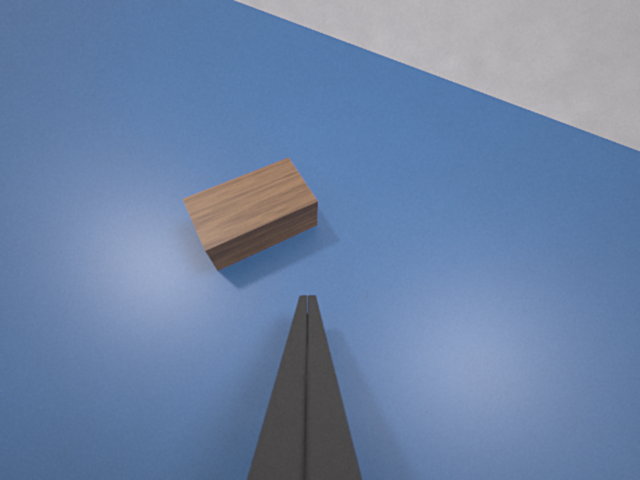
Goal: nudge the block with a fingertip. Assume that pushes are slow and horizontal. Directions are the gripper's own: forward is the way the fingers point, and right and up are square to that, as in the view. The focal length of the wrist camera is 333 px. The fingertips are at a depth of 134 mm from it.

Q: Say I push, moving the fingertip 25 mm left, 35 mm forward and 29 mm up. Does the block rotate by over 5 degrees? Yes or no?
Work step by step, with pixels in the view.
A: The push goes from [307, 307] to [254, 212].
In the view, it goes mostly up.
The center of mass is at [253, 212]. Projected to the push's height, it's at [252, 207].
The push's line passes through the center of mass.
Pushing up, through the center of mass, slides it with almost no turn.
Answer: No

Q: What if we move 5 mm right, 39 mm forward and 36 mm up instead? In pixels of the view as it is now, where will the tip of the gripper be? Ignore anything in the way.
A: [317, 197]
